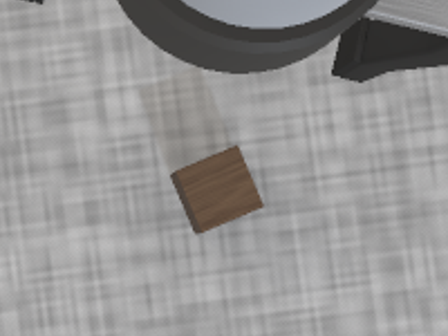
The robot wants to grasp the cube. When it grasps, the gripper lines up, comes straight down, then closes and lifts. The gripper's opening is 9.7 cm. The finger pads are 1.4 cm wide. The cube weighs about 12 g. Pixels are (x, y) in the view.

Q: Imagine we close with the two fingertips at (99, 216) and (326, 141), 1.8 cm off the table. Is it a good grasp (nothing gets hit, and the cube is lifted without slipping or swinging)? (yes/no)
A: yes
